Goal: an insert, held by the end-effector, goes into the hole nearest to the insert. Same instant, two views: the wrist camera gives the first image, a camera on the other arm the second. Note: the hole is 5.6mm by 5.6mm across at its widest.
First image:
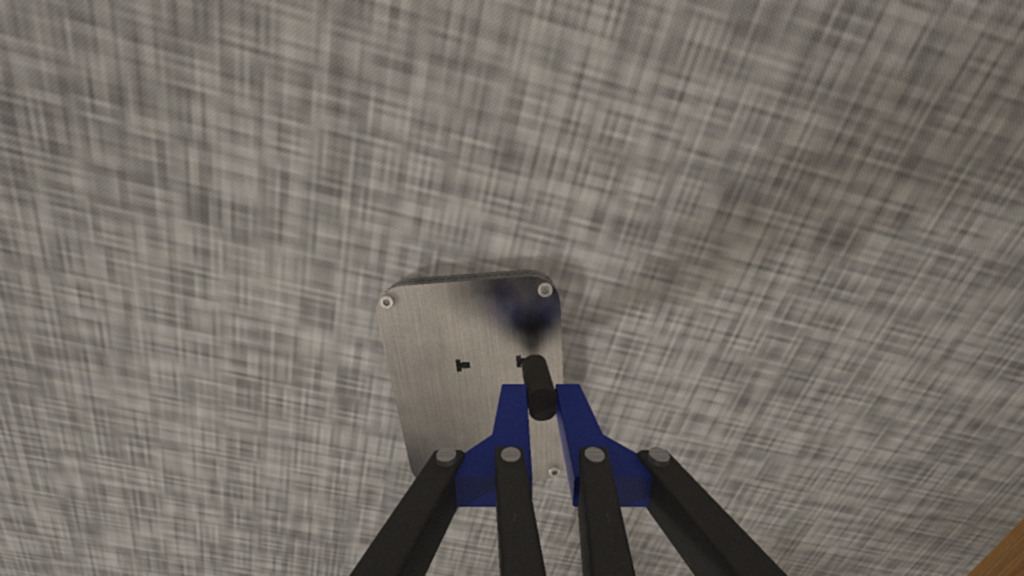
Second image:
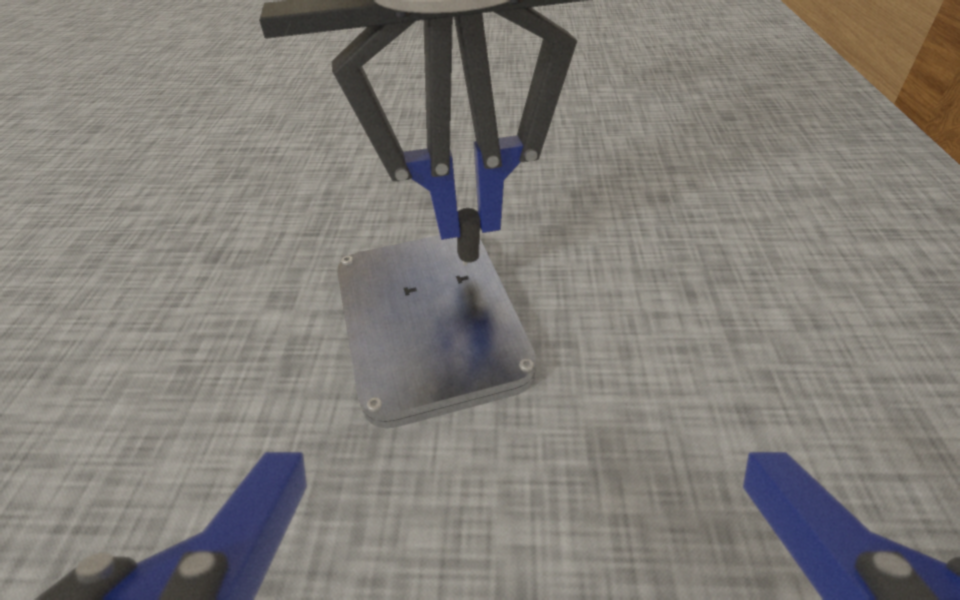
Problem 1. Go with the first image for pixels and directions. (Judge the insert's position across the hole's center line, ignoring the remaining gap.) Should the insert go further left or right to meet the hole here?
left
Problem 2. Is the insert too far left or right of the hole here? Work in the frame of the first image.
right
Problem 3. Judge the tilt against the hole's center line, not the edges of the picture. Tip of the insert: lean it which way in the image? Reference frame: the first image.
Right
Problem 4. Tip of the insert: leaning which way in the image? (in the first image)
Left
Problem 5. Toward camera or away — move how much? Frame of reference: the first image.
3.1 mm away from the camera.
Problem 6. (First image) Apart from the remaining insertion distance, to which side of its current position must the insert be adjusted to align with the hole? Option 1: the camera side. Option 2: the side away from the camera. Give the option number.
2
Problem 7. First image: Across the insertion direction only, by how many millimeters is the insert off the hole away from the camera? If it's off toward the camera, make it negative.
-3.1 mm
